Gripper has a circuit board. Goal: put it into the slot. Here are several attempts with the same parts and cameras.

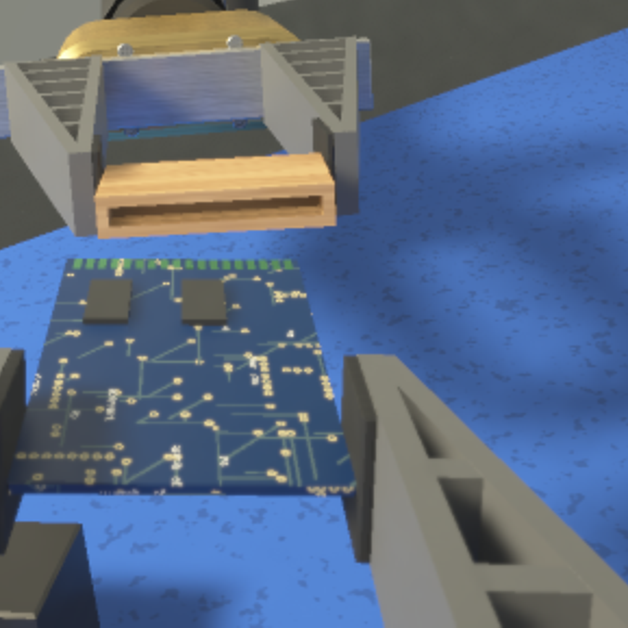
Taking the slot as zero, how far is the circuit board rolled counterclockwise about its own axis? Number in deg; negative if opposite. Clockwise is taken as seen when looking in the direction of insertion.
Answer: -4.2
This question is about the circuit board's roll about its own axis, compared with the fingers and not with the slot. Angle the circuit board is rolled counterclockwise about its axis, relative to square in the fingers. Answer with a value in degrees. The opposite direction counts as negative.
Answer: -0.1
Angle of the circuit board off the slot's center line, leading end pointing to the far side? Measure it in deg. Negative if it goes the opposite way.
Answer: -4.3
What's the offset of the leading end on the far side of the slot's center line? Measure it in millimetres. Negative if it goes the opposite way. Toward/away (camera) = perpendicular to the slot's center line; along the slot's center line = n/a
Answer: 2
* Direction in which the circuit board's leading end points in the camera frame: [0.00, -0.26, 0.97]

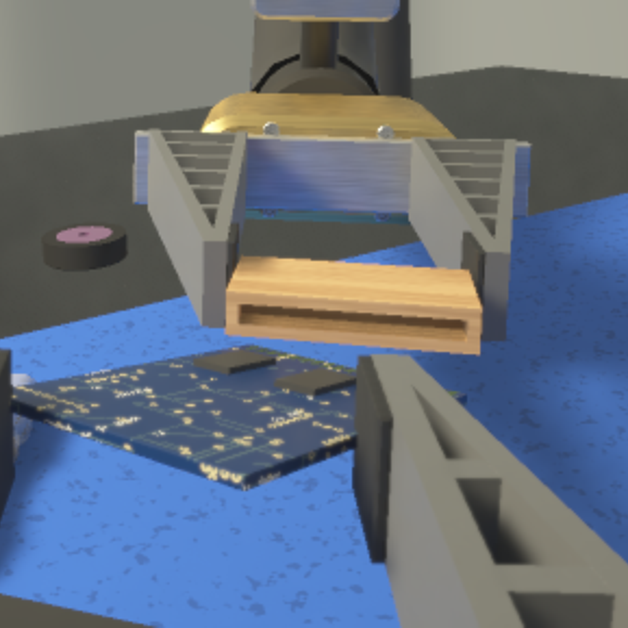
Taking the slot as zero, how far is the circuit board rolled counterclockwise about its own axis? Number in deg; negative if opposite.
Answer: 0.0
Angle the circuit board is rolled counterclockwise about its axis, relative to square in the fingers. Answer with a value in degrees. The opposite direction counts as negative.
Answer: -5.6
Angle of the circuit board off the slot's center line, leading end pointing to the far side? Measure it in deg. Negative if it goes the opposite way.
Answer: 11.9
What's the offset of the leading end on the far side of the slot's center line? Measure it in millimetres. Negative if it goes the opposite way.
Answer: 1
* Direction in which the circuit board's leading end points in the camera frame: [0.61, 0.10, 0.79]

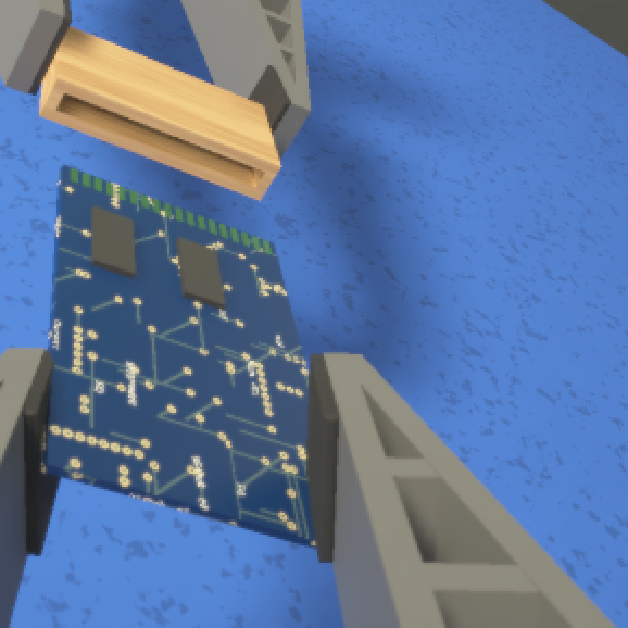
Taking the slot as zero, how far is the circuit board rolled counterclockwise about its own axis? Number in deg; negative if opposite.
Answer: 0.0
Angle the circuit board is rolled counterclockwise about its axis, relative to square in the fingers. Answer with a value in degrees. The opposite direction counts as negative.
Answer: -26.7
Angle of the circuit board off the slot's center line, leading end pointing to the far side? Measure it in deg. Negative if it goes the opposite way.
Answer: 0.3
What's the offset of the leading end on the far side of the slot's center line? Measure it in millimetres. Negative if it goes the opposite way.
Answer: 0
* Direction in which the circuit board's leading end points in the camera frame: [-0.07, -0.47, 0.88]

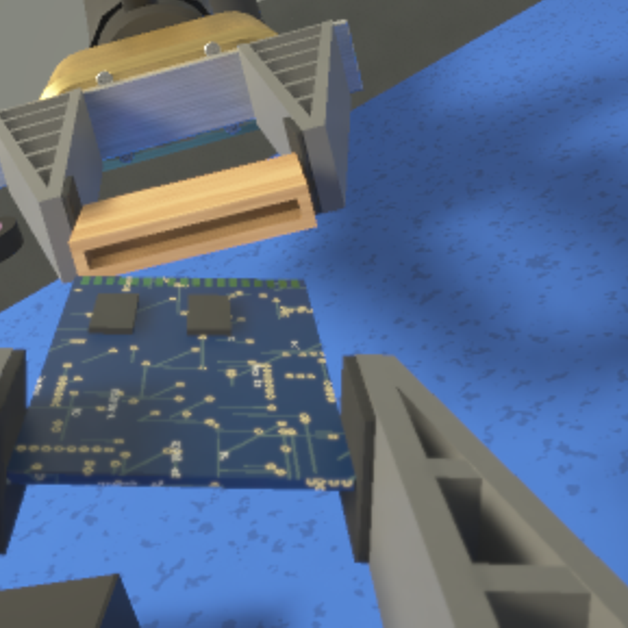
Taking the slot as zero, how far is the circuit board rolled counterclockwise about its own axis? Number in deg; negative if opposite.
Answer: -15.2
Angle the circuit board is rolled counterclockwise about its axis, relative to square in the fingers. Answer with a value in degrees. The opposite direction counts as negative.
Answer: 0.0
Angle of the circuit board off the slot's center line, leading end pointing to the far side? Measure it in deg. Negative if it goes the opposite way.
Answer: 0.0
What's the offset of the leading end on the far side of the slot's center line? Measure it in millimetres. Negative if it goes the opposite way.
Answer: 3
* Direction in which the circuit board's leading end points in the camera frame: [0.03, -0.19, 0.98]

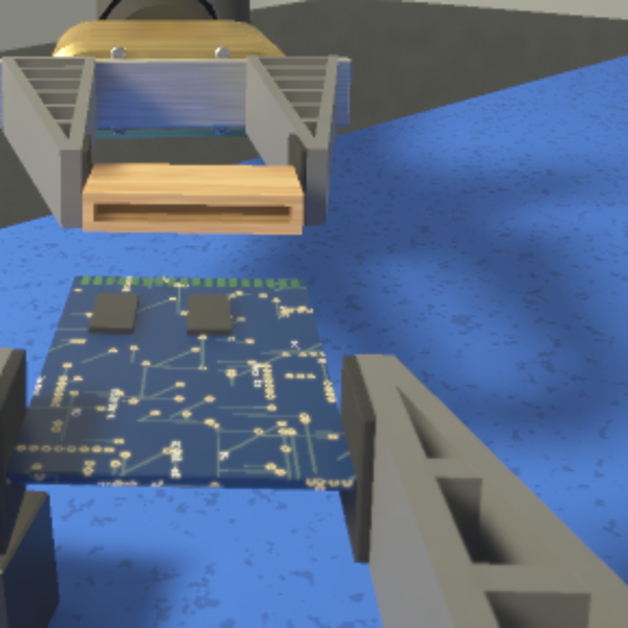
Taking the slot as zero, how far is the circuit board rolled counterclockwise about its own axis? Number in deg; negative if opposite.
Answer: 0.0
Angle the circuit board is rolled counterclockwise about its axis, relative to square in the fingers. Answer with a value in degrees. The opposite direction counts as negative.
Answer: 0.0
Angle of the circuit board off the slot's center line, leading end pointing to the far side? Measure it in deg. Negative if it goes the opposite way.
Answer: 0.0
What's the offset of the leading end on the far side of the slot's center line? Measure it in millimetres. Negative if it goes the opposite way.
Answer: 0
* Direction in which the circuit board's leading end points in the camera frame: [0.03, -0.19, 0.98]

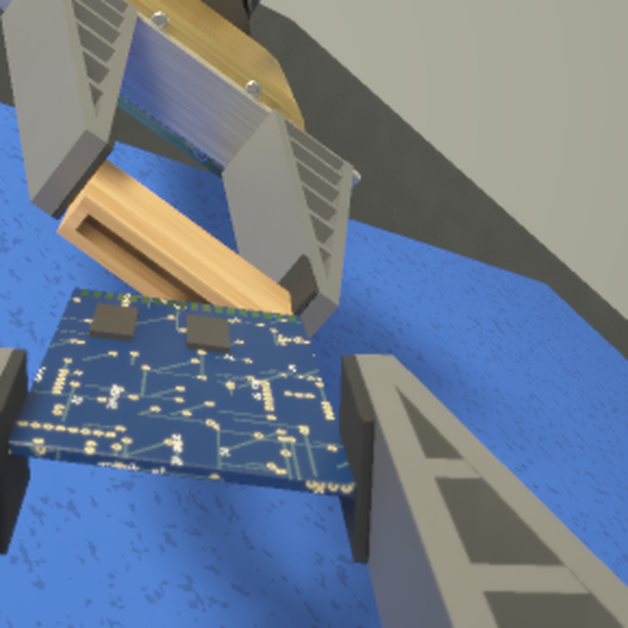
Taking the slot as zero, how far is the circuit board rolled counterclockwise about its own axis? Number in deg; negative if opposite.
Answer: 30.3
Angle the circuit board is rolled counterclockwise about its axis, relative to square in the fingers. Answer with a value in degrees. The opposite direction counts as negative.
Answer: -6.5
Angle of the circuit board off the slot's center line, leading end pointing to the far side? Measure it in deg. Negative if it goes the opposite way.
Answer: 7.8
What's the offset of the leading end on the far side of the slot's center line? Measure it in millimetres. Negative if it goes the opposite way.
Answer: 1
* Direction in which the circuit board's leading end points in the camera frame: [0.02, -0.09, 1.00]

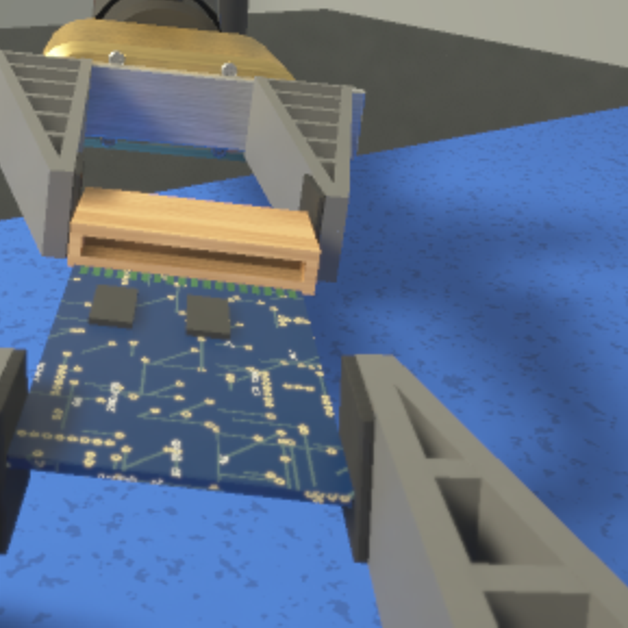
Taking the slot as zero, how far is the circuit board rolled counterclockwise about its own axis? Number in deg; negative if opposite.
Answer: 0.0
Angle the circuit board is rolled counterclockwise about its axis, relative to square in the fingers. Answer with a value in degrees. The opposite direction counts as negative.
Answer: -6.1
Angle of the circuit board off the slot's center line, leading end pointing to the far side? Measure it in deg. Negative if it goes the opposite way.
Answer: 0.0
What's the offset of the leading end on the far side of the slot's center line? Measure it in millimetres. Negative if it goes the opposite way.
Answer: -1
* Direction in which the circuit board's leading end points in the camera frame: [0.02, -0.19, 0.98]

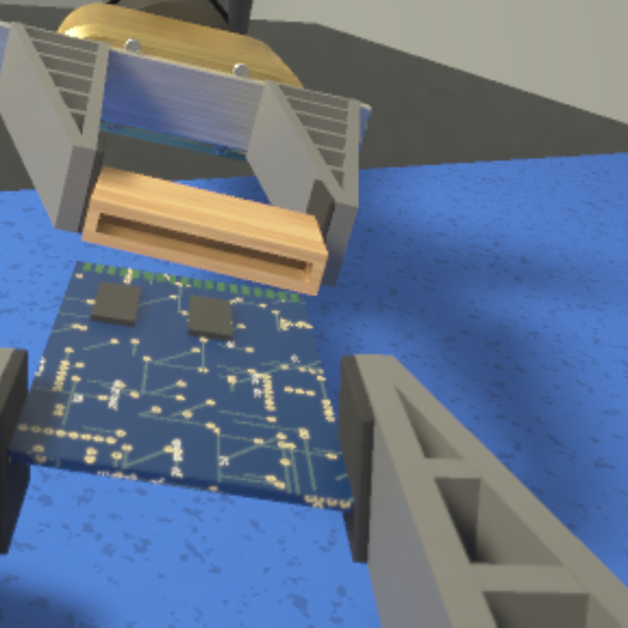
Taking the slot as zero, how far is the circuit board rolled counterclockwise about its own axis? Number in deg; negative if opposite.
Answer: 5.1
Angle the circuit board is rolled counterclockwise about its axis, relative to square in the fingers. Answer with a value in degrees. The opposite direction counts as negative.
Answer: -8.0
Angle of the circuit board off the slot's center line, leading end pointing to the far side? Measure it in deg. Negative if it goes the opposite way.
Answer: 0.0
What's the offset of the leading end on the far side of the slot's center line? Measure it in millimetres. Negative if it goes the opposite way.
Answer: 0
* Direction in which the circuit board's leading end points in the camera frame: [0.03, -0.19, 0.98]
